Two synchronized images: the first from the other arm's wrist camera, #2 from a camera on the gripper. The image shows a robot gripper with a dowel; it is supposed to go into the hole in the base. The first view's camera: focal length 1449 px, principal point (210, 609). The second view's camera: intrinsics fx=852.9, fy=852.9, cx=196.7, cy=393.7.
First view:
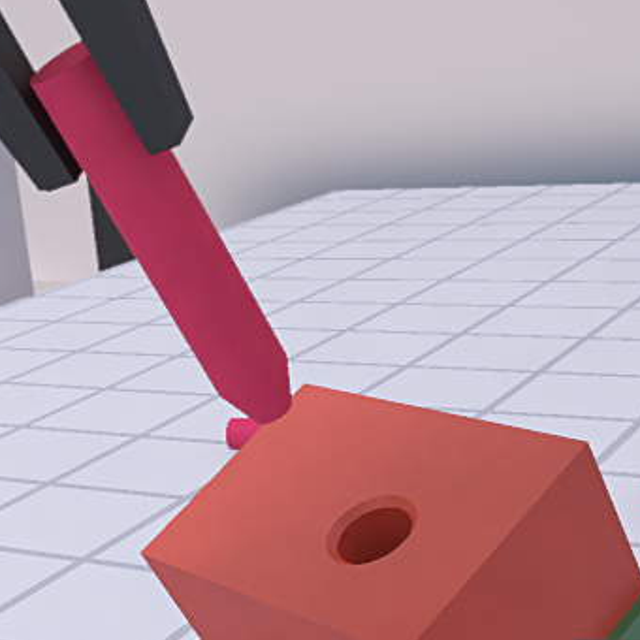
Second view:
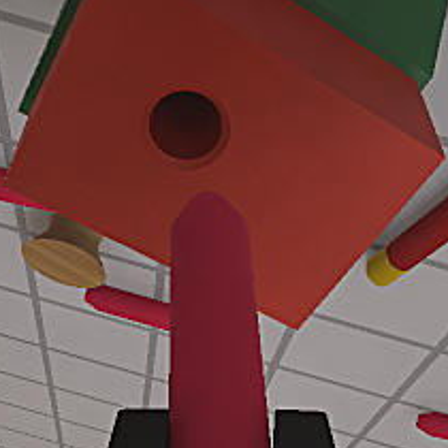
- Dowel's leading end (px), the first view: (273, 411)
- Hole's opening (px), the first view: (370, 529)
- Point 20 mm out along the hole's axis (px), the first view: (315, 429)
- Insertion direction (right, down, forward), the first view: [0.45, 0.67, 0.59]
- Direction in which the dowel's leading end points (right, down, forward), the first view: [0.48, 0.71, 0.52]
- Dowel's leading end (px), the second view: (207, 208)
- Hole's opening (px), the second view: (185, 129)
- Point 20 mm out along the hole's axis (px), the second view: (180, 193)
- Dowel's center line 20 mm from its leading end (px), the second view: (212, 303)
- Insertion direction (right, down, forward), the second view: [0.03, -0.69, 0.73]
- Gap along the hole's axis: 25 mm
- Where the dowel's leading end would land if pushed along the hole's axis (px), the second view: (210, 127)
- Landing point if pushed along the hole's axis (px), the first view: (345, 536)

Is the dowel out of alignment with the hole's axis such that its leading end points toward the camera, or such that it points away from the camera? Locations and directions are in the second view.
Toward

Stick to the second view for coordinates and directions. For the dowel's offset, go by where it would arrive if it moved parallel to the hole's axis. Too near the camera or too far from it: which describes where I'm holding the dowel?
Too near the camera.

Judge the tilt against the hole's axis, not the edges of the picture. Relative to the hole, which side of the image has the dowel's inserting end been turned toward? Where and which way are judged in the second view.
Left

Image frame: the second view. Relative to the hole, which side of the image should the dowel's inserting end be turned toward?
Right
